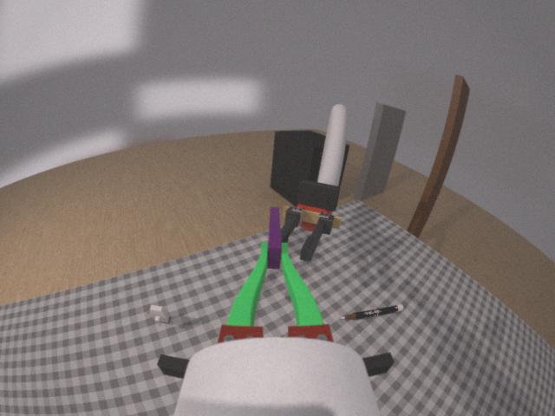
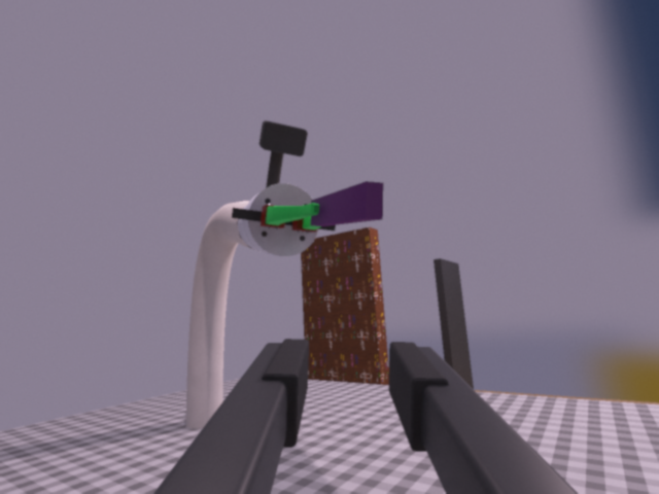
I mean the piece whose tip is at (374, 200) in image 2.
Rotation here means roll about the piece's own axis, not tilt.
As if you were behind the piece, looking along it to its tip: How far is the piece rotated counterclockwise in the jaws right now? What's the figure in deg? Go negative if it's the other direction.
-5
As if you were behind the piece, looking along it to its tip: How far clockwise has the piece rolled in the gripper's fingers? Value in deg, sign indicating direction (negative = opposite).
+5
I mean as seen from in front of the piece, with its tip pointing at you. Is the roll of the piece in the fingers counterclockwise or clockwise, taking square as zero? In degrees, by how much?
5° counterclockwise
